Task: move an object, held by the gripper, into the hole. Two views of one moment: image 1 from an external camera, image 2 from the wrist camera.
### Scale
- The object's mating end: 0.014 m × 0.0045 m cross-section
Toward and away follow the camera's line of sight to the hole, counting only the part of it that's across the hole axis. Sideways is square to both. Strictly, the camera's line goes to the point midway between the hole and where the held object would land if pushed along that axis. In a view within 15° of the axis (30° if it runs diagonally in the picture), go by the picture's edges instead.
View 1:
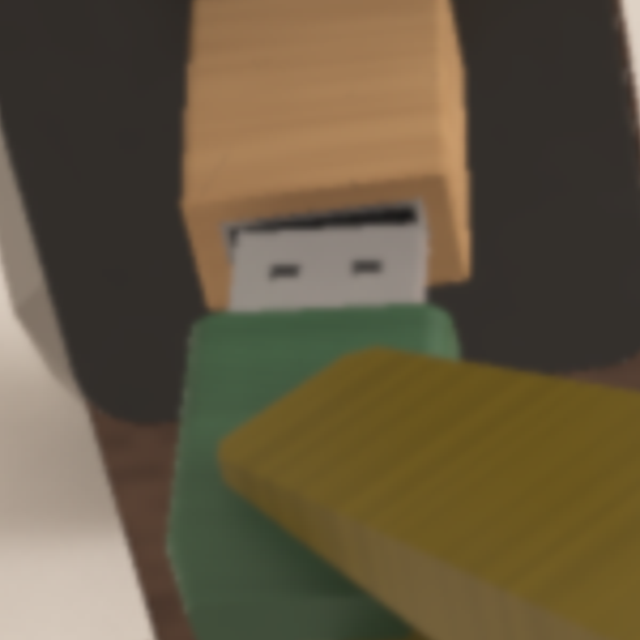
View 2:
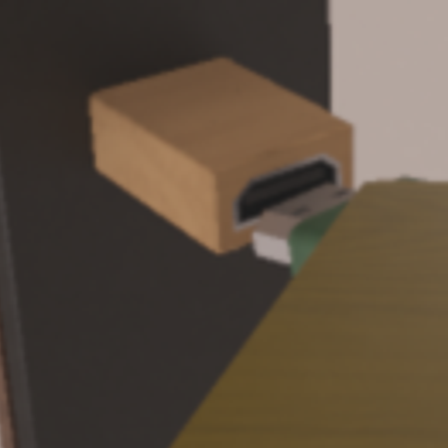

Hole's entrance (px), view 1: (327, 242)
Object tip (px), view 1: (335, 246)
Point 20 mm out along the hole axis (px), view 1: (326, 404)
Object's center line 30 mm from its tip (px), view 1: (305, 558)
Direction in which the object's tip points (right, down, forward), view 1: [-0.03, -0.83, 0.56]
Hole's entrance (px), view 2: (288, 188)
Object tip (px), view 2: (298, 214)
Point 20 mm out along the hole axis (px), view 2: (398, 255)
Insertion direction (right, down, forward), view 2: [-0.66, -0.32, 0.68]
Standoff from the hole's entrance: 3 mm
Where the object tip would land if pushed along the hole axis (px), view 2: (282, 204)
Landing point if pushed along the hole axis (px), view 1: (335, 221)
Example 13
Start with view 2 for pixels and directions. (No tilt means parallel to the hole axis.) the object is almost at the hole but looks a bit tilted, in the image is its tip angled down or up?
its tip is angled down.
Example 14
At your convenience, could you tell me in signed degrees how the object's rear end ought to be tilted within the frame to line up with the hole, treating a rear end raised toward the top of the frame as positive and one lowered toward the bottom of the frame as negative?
-12°
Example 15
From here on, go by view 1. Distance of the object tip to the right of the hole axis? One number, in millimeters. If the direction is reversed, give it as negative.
1
